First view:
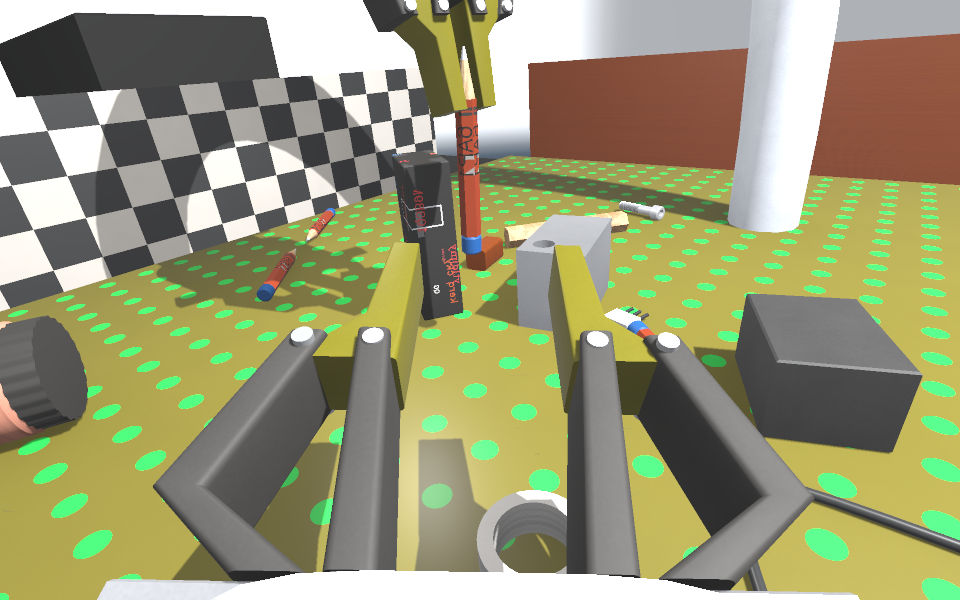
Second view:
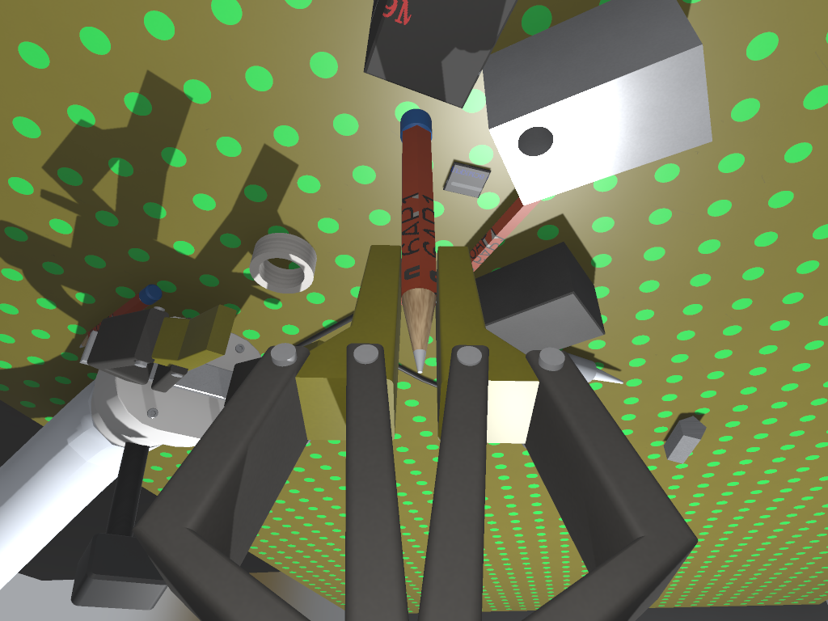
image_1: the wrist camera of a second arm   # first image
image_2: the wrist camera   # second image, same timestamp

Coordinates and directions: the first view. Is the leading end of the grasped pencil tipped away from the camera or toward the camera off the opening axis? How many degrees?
0.2 degrees away

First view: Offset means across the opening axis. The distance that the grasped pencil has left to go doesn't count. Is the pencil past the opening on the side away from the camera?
No

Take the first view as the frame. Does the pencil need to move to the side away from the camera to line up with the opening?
Yes

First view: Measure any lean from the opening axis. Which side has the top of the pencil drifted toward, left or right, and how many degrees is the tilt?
Right, 2.3°
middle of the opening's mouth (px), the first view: (543, 243)
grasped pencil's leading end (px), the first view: (471, 251)
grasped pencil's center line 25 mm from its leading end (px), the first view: (469, 203)
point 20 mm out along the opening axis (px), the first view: (543, 207)
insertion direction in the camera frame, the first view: [0.07, 0.90, 0.44]
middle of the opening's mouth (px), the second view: (535, 141)
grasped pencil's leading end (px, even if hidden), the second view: (416, 120)
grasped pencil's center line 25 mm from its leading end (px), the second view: (416, 171)
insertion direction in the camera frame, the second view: [0.02, -0.79, 0.62]
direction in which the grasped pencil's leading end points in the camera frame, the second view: [-0.01, -0.80, 0.59]
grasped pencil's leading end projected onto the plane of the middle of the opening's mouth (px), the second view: (416, 112)
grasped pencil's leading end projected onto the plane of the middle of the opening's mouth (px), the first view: (472, 260)

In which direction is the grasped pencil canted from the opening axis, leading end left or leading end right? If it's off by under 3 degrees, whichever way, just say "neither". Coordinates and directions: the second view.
neither

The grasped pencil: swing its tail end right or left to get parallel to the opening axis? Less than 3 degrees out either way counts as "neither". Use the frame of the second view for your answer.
neither
